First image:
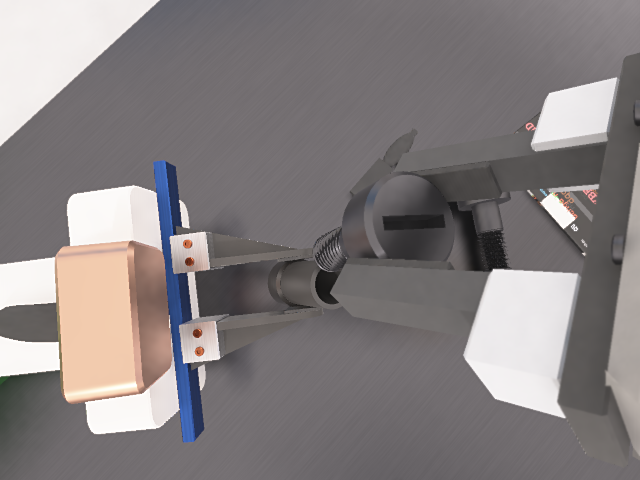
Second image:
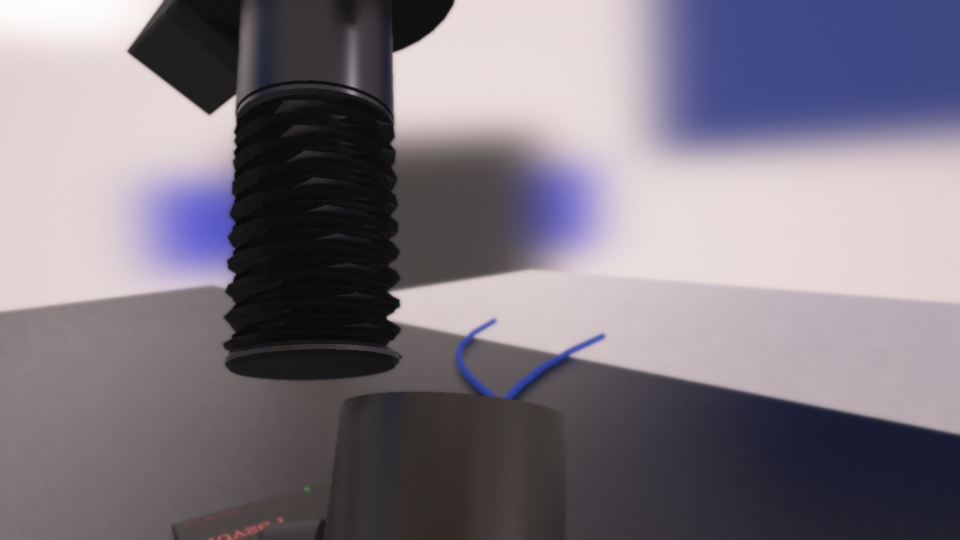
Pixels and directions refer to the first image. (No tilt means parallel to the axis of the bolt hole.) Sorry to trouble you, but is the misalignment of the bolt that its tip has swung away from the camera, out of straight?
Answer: Yes
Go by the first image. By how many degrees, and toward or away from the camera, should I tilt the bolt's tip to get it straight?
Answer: 6 degrees, toward the camera.
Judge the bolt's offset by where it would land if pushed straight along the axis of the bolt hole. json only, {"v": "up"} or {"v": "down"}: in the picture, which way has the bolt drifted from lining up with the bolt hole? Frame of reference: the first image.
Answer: {"v": "up"}
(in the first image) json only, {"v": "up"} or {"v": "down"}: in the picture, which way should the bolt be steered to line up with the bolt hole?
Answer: {"v": "down"}
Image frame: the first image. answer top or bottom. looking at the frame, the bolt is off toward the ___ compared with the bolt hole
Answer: top
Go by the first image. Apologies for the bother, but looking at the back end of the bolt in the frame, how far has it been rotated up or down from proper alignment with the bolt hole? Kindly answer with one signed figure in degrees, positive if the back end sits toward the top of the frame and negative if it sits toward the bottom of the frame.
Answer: +6°
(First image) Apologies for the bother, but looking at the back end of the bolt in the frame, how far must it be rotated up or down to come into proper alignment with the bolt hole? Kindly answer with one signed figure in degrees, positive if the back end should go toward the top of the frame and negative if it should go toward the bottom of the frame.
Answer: -6°
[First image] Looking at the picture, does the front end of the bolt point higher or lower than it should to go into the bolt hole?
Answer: lower
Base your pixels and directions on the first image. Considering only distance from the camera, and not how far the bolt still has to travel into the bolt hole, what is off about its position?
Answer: It is too close to the camera
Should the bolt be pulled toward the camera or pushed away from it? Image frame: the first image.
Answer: pushed
